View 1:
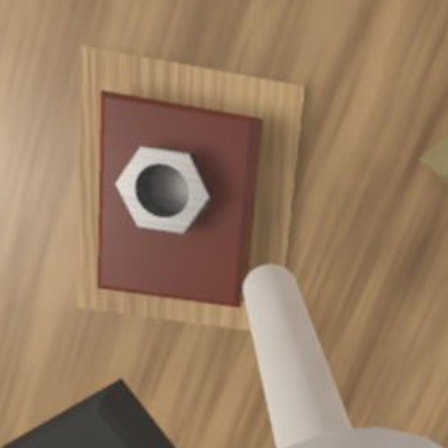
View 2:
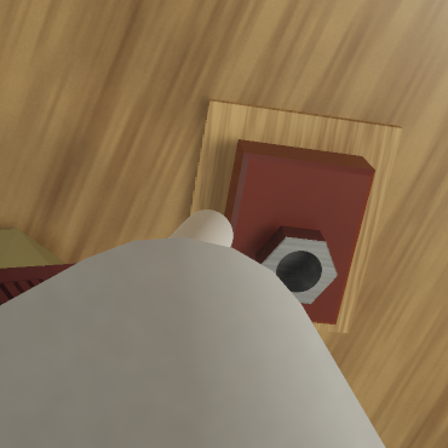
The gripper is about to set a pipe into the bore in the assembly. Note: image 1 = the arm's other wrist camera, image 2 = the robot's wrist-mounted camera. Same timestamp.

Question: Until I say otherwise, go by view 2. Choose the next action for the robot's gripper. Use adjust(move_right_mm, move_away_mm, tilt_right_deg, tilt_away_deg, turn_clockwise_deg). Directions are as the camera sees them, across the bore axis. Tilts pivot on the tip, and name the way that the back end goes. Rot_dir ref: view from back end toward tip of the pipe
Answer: adjust(23.5, 34.4, 8, 17, 0)
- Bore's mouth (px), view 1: (162, 191)
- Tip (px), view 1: (270, 288)
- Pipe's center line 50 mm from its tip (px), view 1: (299, 387)
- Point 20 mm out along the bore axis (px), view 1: (141, 196)
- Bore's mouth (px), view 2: (299, 271)
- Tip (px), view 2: (207, 234)
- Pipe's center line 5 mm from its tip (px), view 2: (205, 238)
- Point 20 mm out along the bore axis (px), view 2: (312, 302)
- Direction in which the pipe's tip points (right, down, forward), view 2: [0.14, -0.08, 0.99]
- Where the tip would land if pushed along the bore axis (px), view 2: (201, 205)
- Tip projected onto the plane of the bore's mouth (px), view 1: (278, 273)
